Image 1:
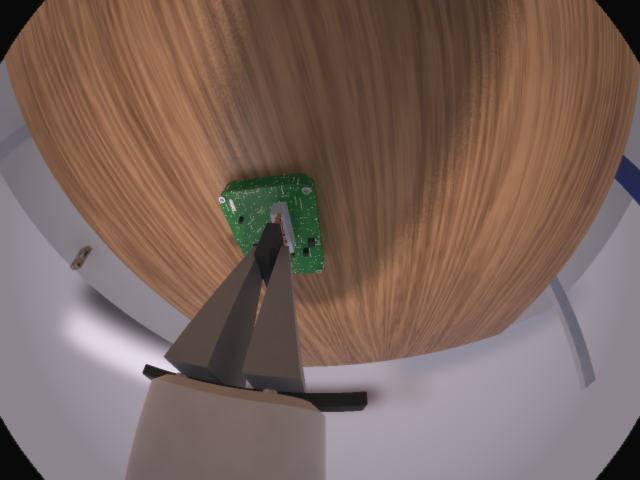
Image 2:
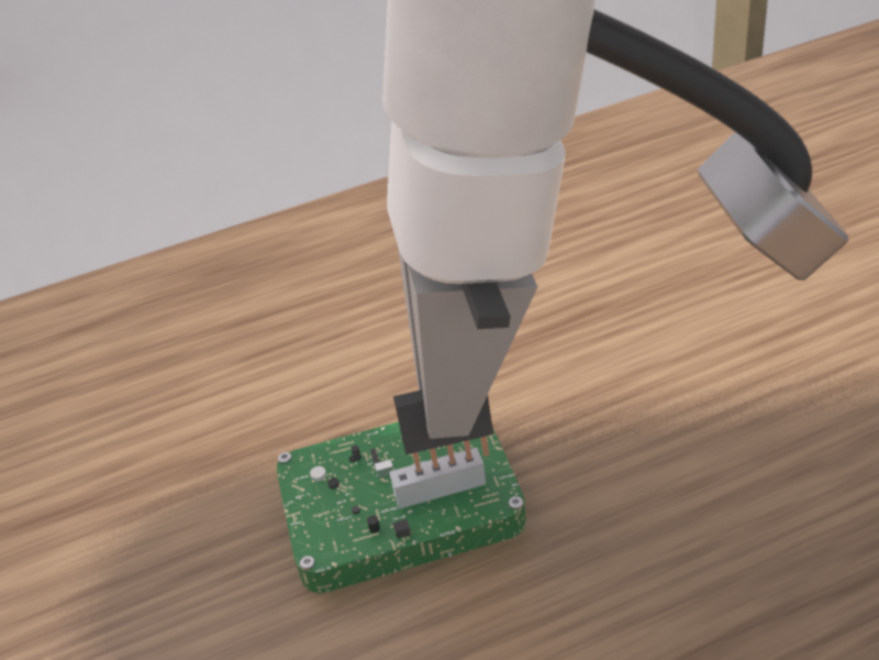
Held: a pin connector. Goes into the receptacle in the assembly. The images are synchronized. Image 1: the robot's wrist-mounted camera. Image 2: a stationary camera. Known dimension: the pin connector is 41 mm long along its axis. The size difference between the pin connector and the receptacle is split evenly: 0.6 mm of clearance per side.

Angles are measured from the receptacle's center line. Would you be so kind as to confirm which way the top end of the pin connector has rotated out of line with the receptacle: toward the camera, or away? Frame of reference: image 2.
Away

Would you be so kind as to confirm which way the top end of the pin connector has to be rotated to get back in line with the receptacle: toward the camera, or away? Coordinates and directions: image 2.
Toward

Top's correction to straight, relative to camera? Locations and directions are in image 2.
7° toward the camera.

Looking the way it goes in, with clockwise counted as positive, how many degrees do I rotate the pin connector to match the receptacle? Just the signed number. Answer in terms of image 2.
-4

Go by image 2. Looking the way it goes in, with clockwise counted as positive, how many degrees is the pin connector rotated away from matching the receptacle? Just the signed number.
+4

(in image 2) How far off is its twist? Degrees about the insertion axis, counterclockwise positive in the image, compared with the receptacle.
-4

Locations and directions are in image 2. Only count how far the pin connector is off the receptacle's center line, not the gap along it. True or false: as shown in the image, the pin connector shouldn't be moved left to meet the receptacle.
False

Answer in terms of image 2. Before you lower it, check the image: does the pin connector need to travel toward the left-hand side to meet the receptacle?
Yes
